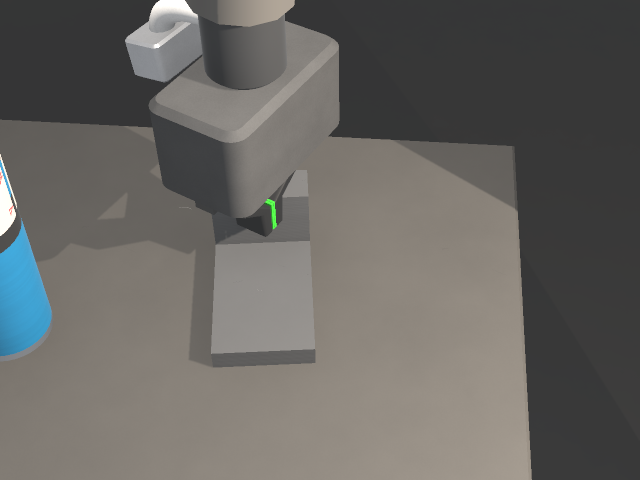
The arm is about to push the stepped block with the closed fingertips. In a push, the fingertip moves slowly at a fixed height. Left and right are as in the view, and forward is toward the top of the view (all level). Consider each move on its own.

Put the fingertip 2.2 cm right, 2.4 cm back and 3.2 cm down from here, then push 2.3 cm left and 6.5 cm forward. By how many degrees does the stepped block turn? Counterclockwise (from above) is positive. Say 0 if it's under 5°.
56

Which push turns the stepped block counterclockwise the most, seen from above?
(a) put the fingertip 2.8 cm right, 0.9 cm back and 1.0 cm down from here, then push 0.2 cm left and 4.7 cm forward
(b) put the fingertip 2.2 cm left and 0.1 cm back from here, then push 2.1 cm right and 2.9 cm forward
(a)

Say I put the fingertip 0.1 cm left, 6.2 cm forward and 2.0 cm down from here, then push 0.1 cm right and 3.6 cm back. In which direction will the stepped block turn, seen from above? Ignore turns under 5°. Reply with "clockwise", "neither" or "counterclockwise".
neither

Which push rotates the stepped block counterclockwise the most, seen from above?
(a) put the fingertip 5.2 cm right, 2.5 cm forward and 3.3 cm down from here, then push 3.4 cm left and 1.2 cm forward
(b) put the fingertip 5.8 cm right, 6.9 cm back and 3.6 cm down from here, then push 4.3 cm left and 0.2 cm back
(a)
